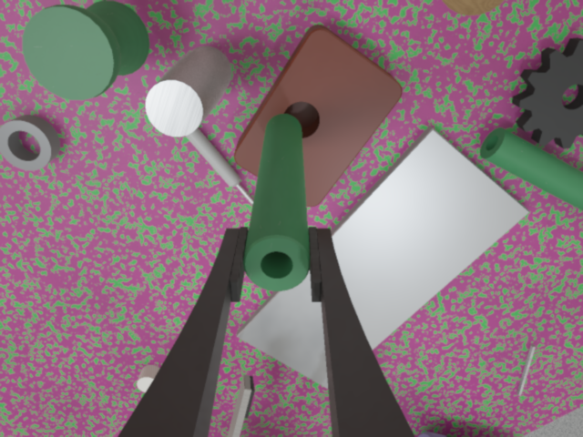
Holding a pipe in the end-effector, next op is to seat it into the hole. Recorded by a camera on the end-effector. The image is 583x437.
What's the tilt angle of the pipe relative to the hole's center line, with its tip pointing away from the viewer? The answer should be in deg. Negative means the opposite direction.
0
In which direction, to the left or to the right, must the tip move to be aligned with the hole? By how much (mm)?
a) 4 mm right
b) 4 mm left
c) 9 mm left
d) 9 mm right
d
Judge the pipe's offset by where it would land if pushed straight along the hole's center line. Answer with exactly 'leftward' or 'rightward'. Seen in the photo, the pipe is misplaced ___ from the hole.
leftward
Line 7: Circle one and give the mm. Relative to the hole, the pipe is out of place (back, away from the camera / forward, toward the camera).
Back, away from the camera, 6 mm
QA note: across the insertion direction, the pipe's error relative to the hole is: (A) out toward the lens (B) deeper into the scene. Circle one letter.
B
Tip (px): [283, 131]
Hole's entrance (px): [301, 120]
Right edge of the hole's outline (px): [319, 120]
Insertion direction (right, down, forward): [0.00, -0.47, 0.89]
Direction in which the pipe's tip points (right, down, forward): [0.00, -0.47, 0.89]
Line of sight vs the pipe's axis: 17°
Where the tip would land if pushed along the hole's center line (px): [283, 131]
